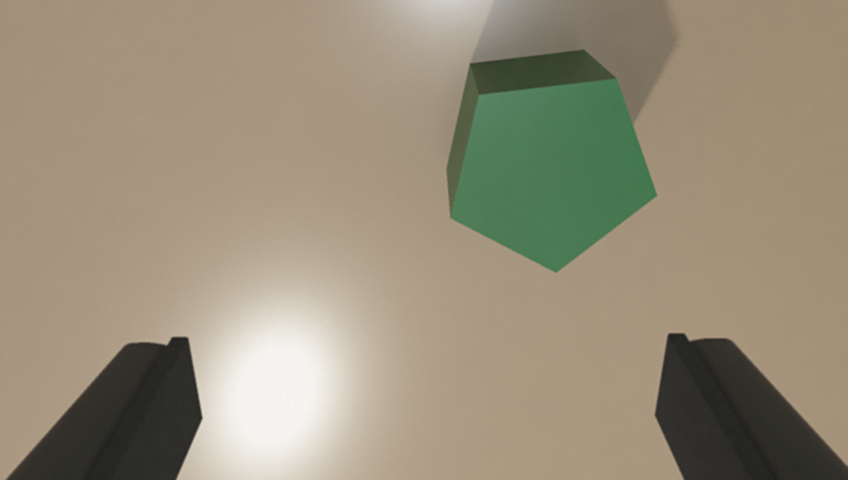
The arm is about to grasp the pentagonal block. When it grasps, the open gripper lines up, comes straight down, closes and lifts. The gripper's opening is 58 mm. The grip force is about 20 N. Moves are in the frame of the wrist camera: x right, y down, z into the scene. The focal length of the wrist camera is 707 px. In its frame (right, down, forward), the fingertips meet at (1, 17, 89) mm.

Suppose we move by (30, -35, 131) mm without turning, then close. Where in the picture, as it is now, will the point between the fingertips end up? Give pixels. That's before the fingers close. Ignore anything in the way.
(522, 180)

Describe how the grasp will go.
A finger hits the pentagonal block on the way in.
